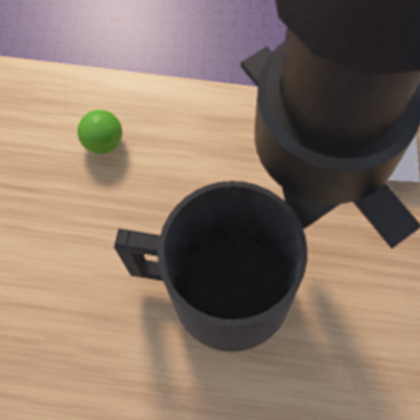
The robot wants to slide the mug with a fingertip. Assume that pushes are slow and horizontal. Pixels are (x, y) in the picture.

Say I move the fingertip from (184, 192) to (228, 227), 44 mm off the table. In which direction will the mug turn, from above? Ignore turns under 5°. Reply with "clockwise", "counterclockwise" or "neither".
clockwise

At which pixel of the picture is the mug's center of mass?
(223, 274)
